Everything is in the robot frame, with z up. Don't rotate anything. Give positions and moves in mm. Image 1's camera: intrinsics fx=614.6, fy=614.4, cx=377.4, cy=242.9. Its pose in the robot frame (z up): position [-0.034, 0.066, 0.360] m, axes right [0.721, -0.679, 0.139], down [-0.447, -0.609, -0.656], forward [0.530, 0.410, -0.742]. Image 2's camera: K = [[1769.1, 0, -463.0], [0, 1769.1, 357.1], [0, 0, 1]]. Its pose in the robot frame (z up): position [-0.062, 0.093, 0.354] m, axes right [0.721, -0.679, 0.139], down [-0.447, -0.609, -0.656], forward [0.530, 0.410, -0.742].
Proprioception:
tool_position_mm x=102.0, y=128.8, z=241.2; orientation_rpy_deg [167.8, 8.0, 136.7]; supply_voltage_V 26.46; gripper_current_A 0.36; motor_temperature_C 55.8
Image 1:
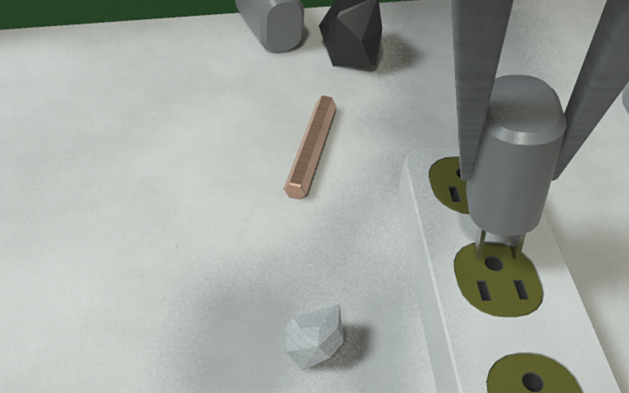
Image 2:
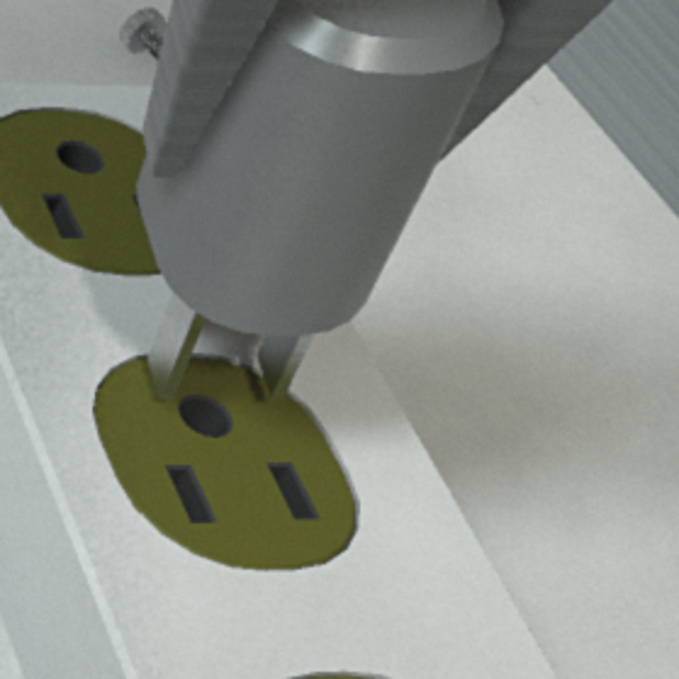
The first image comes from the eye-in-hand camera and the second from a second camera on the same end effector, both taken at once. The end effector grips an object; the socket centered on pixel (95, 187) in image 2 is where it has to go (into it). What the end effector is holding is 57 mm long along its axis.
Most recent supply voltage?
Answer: 26.46 V
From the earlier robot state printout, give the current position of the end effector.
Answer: x=102.0, y=128.8, z=241.2
